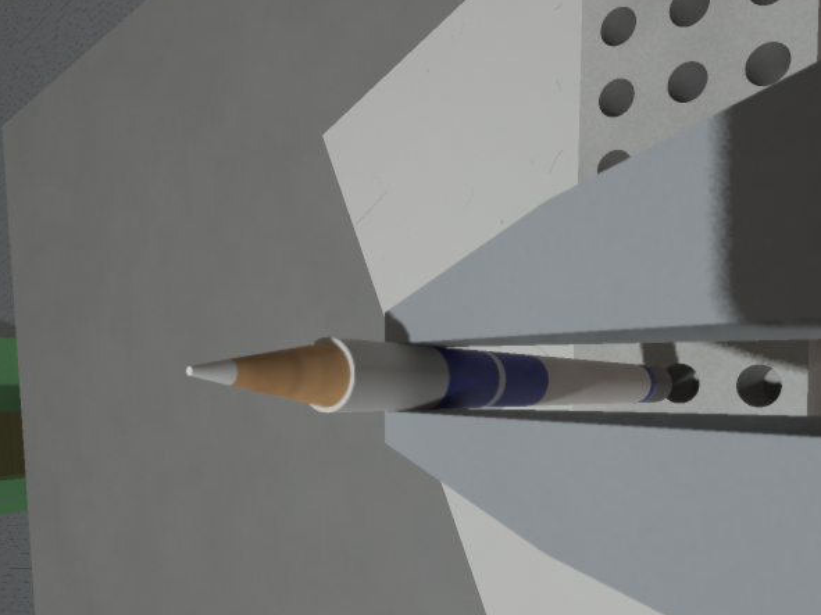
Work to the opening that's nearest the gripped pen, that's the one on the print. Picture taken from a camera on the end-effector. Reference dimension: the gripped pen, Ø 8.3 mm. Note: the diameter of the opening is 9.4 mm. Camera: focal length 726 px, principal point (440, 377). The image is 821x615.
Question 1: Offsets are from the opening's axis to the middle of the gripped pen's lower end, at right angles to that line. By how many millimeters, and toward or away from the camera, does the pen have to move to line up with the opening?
3.2 mm toward the camera.
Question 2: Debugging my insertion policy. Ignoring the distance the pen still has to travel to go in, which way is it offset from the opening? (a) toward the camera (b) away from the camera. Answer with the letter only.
b
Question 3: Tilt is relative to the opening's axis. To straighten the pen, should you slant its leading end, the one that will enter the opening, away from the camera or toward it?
toward
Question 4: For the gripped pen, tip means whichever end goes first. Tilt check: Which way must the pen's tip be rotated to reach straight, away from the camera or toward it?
The tip must be rotated 2.3° toward the camera.
